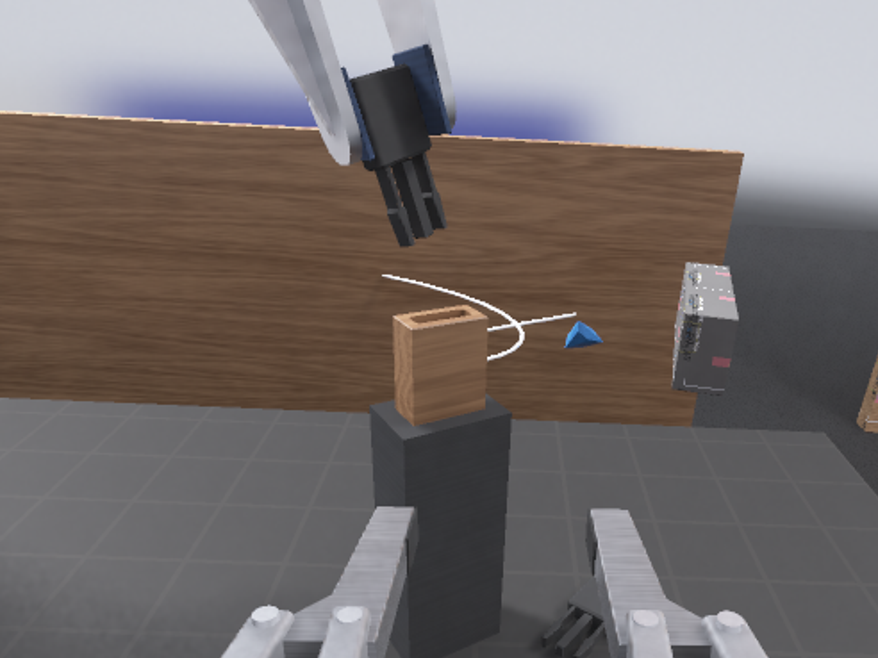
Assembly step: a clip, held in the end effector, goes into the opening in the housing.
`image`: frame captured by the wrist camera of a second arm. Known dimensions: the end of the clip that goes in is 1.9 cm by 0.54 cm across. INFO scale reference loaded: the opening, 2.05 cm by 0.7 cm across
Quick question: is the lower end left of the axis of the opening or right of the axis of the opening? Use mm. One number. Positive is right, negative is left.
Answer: -5.2

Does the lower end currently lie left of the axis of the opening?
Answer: Yes

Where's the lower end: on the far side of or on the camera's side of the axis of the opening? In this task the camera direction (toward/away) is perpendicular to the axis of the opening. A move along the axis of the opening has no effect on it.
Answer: Far side

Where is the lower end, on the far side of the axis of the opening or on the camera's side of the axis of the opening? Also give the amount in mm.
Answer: 3.7 mm to the far side

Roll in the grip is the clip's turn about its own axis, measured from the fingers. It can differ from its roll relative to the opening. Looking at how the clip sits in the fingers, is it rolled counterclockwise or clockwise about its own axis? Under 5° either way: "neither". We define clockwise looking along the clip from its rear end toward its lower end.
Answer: Counterclockwise

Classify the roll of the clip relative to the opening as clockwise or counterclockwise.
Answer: Counterclockwise

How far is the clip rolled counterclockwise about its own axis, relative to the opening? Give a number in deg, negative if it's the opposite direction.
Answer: 19

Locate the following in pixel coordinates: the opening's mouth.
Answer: (440, 316)

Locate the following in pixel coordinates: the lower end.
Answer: (424, 236)

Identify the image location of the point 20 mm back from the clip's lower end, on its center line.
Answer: (403, 171)

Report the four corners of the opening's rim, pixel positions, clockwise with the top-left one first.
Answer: (407, 317), (463, 308), (473, 314), (417, 323)

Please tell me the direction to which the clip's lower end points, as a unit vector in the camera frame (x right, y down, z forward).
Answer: [0.24, 0.84, 0.48]

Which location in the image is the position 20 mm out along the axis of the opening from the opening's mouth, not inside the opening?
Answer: (441, 254)

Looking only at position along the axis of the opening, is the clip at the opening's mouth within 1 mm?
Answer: No

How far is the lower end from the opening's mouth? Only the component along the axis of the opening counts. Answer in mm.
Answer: 24.6 mm

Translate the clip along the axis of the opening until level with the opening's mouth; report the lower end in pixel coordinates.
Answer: (424, 312)

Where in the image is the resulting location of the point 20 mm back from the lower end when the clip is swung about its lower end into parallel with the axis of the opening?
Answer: (423, 169)

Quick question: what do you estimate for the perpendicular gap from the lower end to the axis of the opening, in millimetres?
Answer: 6.4
